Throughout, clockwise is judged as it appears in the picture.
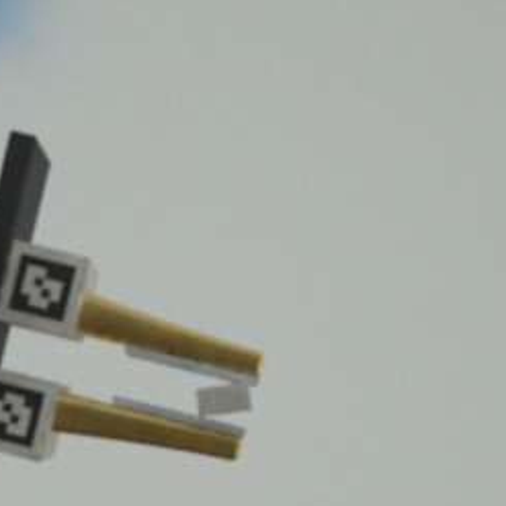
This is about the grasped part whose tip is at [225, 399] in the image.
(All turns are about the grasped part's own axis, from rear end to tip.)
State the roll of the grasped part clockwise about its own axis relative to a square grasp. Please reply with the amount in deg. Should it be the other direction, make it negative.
-22
